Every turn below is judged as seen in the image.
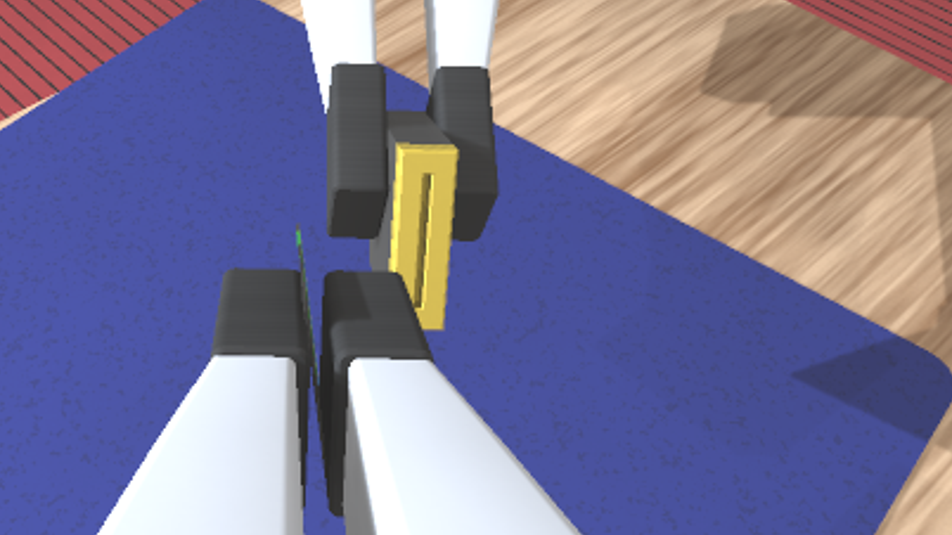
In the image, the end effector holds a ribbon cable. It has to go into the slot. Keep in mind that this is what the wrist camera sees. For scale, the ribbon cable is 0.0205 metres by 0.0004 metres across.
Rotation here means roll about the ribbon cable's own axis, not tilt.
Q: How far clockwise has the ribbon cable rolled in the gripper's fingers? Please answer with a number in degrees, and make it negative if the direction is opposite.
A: -9
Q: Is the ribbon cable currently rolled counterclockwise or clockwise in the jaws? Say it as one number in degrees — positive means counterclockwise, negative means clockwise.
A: +9
